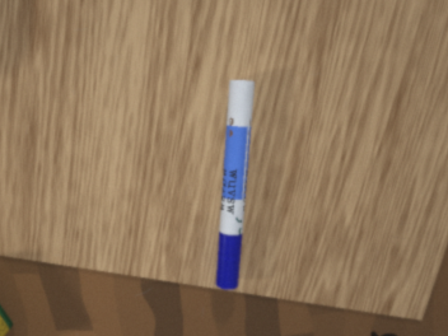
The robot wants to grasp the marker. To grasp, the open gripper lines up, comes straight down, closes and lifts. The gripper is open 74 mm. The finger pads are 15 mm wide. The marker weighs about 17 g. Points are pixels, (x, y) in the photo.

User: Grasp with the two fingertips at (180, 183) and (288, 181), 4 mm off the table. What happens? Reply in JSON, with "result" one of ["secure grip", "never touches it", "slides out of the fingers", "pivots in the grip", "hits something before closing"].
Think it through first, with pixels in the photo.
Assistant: Way in: clear.
The fingers overlap it by 12 mm from their tips.
Width at the pads: 16 mm
Once gripped, the pads press on it head-on.
Weight: about 17 g
Center of mass: (234, 189), 4 mm horizontally from the middle of where it's gripped
The pads can hold that.
Answer: {"result": "secure grip"}
